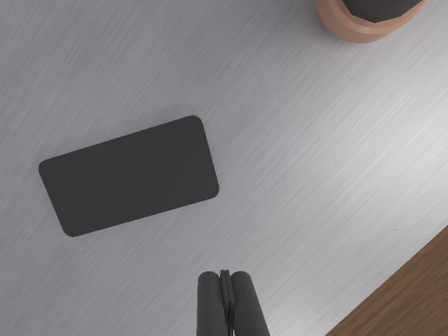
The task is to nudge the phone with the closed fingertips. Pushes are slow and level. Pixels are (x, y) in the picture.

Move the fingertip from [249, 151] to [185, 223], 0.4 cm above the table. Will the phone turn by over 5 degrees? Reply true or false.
true
